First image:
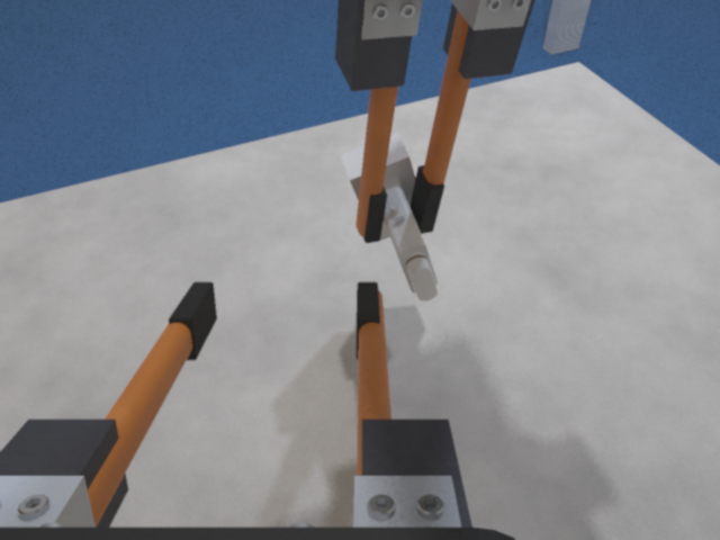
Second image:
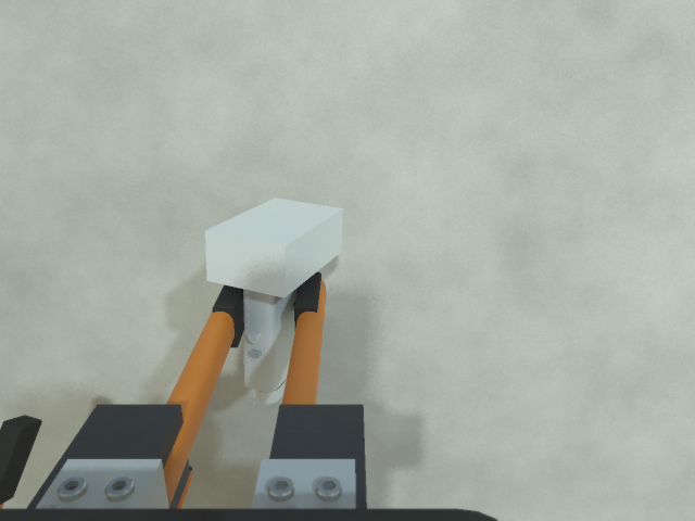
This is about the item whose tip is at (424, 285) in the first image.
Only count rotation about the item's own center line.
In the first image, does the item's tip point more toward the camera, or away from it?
Toward
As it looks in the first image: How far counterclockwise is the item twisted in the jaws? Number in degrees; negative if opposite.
21
